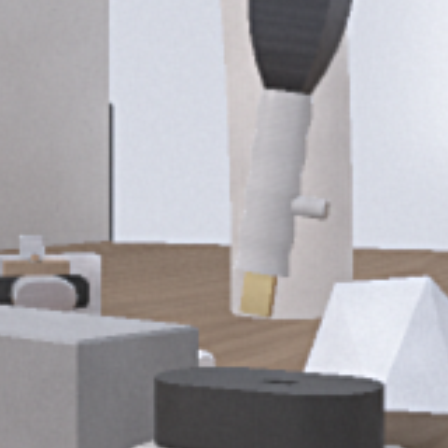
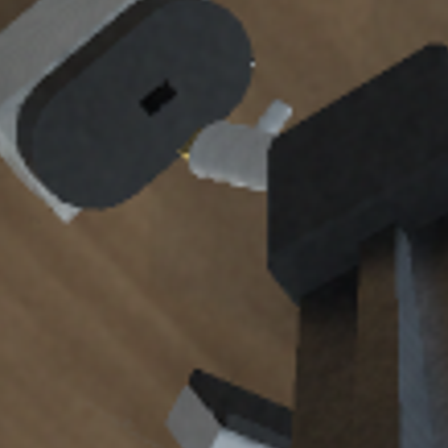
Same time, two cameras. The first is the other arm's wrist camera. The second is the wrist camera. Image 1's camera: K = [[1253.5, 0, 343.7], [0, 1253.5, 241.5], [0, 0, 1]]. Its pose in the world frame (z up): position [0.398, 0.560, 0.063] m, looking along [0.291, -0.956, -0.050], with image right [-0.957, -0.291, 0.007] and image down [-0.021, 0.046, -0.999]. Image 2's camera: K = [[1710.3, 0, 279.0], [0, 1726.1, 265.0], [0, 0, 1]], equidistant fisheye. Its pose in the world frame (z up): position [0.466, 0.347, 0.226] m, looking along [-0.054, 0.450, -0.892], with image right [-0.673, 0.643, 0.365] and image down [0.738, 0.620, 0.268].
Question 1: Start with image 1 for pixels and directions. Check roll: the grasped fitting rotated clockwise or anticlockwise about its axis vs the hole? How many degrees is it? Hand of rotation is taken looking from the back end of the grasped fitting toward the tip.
Hard to tell from this view: probably between 17° clockwise and 17° anticlockwise. I'd look again from closer, or from another side.
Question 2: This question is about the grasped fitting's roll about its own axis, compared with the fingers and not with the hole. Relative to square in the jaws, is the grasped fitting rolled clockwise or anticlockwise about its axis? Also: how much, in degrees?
Hard to tell from this view: probably between 19° clockwise and 15° anticlockwise. I'd look again from closer, or from another side.
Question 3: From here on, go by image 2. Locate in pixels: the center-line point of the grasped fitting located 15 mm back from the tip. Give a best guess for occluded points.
x=250, y=157
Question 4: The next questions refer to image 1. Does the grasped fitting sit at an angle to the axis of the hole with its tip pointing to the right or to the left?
left
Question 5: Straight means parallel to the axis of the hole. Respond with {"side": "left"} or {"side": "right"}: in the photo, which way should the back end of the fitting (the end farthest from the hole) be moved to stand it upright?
{"side": "left"}
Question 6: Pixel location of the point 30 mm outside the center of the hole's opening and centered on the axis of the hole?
x=279, y=136
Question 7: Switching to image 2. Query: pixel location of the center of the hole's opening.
x=158, y=98
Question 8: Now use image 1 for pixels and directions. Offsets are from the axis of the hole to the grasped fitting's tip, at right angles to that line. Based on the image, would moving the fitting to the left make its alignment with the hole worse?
Yes
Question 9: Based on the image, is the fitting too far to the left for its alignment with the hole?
Yes
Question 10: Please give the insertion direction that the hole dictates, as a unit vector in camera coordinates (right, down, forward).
[-0.01, 1.00, 0.05]
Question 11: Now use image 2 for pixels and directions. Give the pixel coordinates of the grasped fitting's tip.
x=193, y=144
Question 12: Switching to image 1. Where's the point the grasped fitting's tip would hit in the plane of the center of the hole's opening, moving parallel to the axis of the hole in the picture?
x=255, y=385
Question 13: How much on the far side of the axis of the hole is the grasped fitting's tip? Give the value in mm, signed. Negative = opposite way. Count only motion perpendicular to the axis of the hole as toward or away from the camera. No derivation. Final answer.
-3
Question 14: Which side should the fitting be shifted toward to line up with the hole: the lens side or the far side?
the far side
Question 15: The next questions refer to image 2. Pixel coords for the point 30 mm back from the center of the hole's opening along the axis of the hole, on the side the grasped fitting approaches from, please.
x=247, y=152
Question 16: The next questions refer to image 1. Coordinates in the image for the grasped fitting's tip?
x=255, y=314
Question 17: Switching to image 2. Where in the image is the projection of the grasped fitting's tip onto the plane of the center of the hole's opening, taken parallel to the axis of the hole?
x=170, y=129
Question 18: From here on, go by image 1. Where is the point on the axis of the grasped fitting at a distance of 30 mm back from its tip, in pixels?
x=291, y=64
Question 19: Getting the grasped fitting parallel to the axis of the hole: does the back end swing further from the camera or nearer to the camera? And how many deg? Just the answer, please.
further, 2°
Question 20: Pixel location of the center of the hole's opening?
x=278, y=381
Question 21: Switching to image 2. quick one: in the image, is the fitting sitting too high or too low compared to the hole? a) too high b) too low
b
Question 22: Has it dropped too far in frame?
Yes
